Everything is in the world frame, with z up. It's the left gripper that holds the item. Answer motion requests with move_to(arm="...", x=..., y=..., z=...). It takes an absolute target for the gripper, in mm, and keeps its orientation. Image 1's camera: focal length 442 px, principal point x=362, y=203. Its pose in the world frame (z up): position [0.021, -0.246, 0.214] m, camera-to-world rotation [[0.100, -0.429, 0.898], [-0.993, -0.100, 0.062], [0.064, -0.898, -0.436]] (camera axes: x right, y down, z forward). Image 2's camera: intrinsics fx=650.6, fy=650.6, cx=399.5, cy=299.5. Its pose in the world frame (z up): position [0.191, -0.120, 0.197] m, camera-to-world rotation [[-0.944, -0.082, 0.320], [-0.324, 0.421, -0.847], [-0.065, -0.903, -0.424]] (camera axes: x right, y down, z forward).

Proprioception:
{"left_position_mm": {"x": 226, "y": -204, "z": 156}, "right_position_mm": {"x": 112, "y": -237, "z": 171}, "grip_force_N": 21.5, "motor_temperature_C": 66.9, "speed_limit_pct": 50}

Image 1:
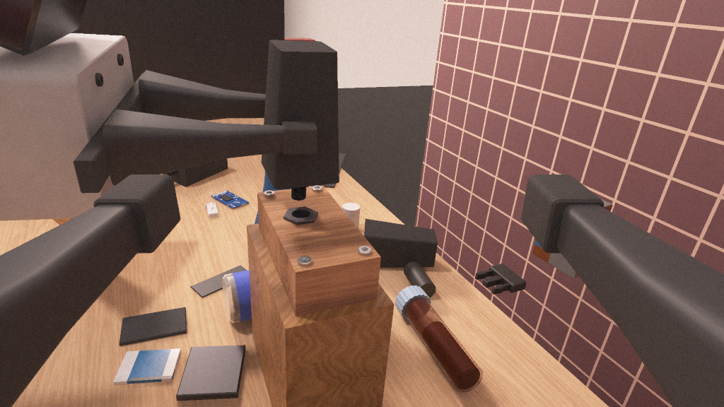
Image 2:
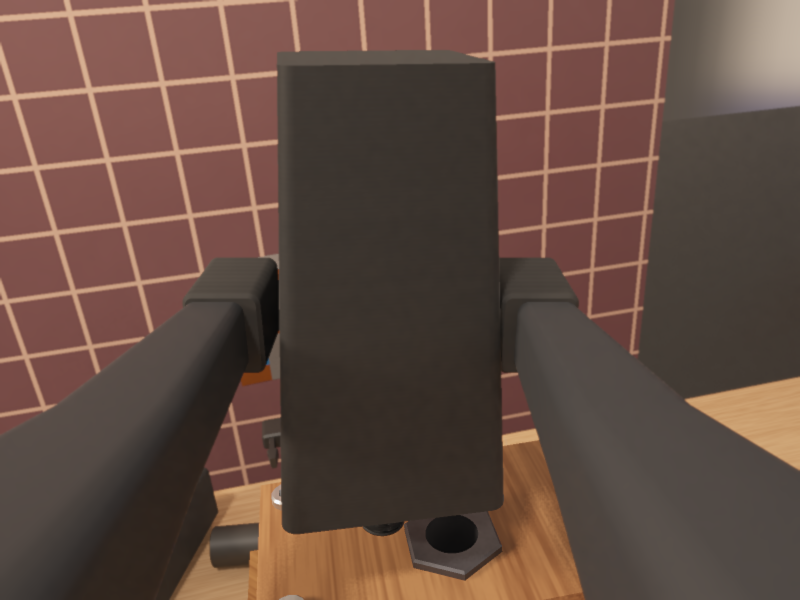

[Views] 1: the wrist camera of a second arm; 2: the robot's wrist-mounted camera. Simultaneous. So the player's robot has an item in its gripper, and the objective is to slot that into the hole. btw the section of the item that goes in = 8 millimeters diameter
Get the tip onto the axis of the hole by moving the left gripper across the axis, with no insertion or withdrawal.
move_to(arm="left", x=215, y=-208, z=156)
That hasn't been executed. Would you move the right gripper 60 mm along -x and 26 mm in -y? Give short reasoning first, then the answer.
Now at {"x": 112, "y": -237, "z": 171}
Move by {"x": -60, "y": -26, "z": 0}
x: 112 - 60 = 52
y: -237 - 26 = -263
z: 171 + 0 = 171
=> move_to(arm="right", x=52, y=-263, z=171)
